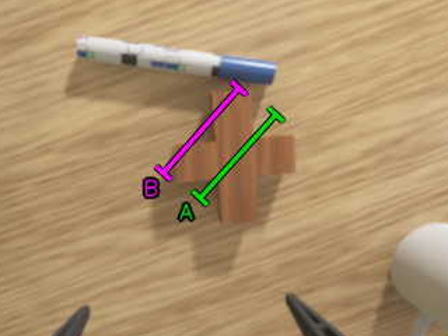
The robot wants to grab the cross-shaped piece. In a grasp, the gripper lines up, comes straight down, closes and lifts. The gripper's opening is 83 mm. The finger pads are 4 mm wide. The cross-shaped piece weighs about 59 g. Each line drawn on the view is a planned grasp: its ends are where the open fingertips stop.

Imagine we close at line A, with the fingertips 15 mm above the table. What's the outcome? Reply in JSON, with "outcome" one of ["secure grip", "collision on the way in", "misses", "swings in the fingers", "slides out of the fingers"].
{"outcome": "secure grip"}
